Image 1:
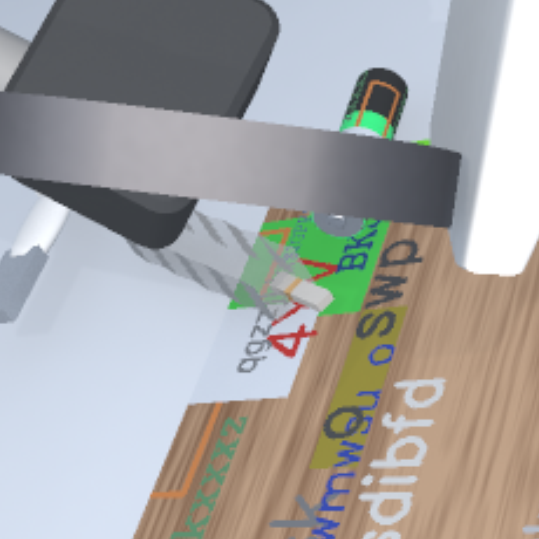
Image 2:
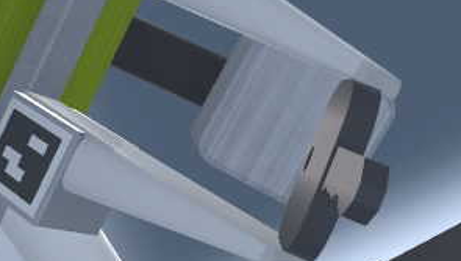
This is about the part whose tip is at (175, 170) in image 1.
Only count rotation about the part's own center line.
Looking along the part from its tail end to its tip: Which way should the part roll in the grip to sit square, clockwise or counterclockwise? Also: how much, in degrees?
Counterclockwise, 4.5°
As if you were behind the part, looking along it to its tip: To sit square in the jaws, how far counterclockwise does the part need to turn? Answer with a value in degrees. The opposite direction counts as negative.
4.5
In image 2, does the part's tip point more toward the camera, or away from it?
Toward
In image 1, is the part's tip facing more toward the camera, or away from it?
Away
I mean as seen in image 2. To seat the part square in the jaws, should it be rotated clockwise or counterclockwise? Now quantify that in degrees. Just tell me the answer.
Clockwise, 4.5°
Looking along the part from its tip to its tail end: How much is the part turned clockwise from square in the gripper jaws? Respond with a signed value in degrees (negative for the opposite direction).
-4.5
